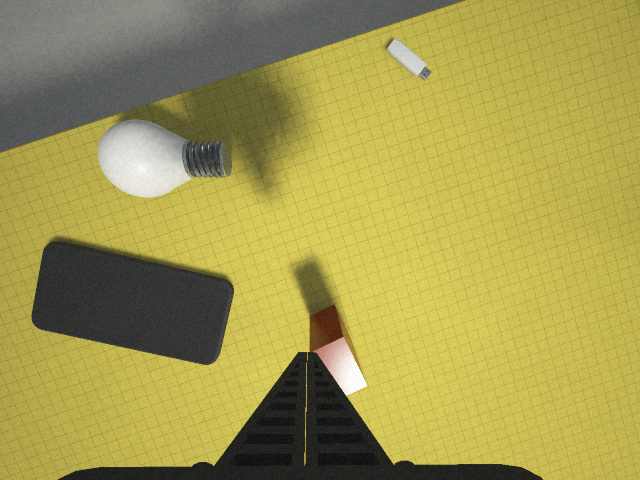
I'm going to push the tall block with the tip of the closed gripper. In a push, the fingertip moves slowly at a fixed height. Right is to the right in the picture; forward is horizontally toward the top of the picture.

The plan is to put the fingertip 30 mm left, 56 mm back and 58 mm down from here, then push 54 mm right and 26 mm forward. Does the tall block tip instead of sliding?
Yes.
